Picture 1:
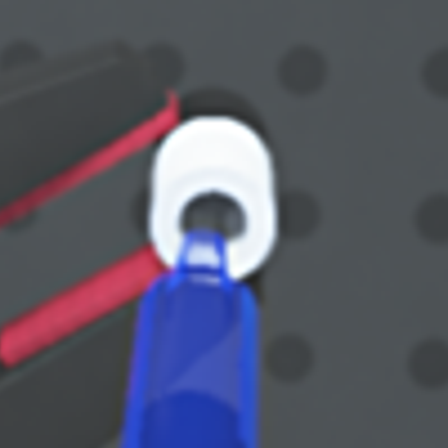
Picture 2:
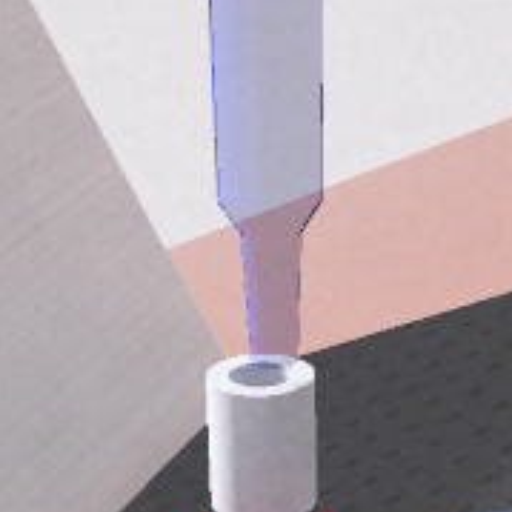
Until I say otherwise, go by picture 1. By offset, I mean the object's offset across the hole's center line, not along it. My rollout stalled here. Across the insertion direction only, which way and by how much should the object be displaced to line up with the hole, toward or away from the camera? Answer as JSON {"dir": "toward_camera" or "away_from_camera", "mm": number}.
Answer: {"dir": "toward_camera", "mm": 1.9}
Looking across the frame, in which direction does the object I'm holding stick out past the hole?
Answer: To the left.
